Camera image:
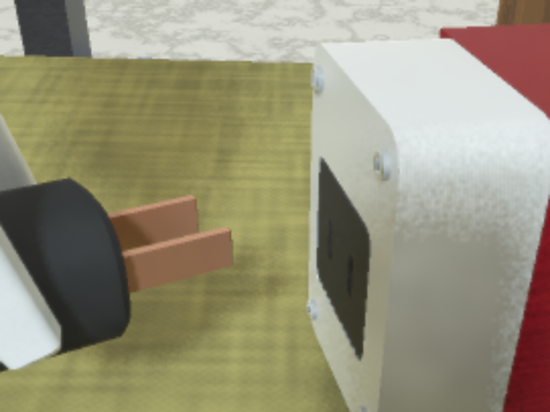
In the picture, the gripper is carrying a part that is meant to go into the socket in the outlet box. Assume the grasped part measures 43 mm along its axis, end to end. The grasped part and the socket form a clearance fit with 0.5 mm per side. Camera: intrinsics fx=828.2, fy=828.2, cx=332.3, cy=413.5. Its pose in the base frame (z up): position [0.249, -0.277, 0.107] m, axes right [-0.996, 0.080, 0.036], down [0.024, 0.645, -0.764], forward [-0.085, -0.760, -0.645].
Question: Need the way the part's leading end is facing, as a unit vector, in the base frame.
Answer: [-0.88, -0.47, 0.00]

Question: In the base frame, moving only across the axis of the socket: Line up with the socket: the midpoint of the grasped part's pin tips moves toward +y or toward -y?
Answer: +y

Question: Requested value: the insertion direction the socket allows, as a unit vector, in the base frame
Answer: [-0.98, -0.19, 0.00]

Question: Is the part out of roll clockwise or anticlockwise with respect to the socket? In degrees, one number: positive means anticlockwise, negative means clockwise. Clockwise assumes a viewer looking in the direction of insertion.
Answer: 0

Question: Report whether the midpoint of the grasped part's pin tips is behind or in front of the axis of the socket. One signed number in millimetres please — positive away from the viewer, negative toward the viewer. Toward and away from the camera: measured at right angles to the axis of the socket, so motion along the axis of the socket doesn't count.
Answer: -0.8

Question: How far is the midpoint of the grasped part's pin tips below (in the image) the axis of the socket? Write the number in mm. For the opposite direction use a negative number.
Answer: -6.7

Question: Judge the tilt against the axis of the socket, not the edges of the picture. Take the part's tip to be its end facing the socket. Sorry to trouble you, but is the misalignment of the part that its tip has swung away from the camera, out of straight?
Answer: Yes

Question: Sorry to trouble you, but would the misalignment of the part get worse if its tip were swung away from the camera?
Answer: Yes
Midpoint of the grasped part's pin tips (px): (213, 229)
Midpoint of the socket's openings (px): (339, 257)
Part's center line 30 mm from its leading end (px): (31, 274)
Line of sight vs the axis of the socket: 75°
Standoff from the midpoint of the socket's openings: 21.2 mm
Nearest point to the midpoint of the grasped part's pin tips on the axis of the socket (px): (217, 269)
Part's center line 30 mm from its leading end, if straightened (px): (23, 247)
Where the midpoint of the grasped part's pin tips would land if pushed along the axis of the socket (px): (337, 217)
